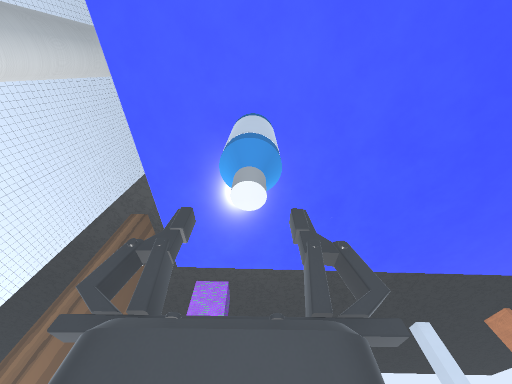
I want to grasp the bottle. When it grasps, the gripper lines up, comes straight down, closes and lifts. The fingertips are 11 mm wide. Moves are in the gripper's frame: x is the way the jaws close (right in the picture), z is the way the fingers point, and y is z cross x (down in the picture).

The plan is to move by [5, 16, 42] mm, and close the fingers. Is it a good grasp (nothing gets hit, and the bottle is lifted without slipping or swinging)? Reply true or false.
false

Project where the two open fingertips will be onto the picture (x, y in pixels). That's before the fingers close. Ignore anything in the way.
[216, 198] and [286, 198]

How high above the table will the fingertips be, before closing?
131 mm

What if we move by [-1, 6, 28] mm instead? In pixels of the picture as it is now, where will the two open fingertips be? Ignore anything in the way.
[204, 198] and [282, 199]

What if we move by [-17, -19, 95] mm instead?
[201, 142] and [262, 142]
